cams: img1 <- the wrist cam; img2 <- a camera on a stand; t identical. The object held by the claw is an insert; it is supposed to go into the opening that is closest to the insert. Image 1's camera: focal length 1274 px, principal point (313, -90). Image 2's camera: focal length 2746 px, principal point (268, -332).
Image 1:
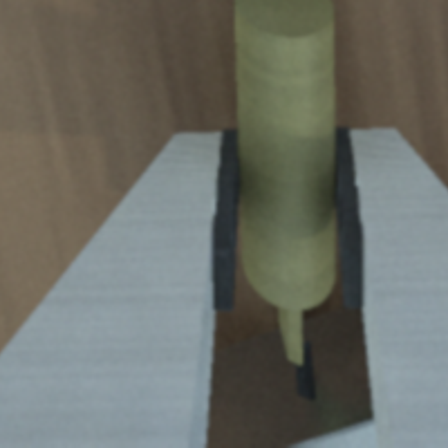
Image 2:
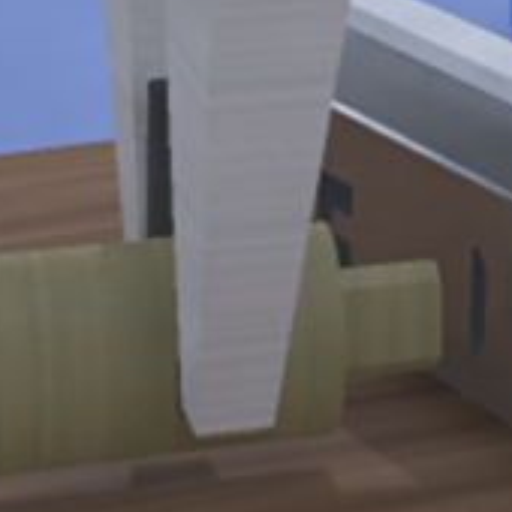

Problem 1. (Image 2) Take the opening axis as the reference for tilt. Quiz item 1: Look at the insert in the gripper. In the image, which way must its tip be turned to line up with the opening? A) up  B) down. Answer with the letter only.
A
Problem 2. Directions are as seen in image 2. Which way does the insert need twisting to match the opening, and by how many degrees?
Clockwise, 6°
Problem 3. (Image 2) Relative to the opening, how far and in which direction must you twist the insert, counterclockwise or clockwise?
Twist it 6° clockwise.
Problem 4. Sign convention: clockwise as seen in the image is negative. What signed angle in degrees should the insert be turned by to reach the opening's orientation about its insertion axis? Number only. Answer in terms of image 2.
-6
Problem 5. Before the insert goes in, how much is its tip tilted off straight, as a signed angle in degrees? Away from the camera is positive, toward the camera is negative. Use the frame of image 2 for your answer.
-16°
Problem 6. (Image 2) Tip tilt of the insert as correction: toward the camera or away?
As correction, the tip should be tilted 16° away from the camera.
